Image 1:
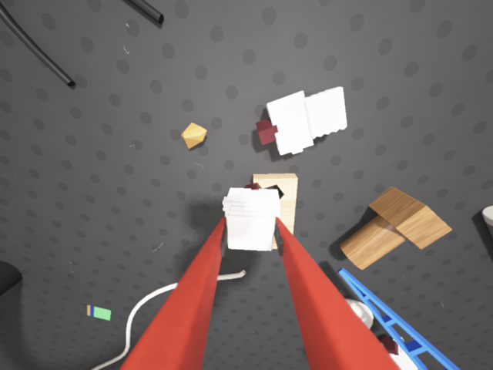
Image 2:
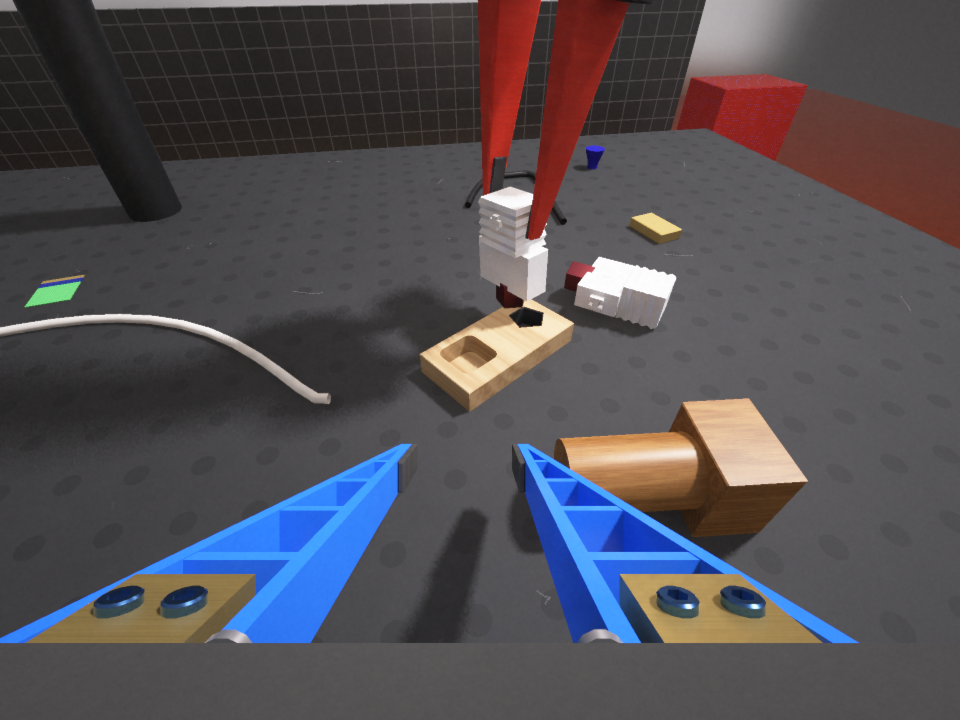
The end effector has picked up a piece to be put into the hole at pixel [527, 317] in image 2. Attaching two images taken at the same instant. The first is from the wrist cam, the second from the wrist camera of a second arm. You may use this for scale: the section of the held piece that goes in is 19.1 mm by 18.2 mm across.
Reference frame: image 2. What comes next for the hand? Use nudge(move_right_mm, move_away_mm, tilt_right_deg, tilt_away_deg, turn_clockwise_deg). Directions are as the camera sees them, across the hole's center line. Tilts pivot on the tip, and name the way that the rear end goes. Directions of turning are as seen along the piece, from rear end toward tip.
nudge(10.4, -15.3, 2, -2, -2)
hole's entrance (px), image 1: [272, 194]
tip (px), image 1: [254, 190]
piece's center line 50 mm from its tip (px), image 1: [251, 221]
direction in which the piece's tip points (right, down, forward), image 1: [0.08, -0.40, 0.91]
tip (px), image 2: [511, 301]
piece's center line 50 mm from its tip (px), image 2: [512, 224]
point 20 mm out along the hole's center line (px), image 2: [529, 289]
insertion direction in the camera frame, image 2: [0.01, 0.74, 0.68]
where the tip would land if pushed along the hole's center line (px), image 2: [511, 301]
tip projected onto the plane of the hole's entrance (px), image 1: [254, 190]
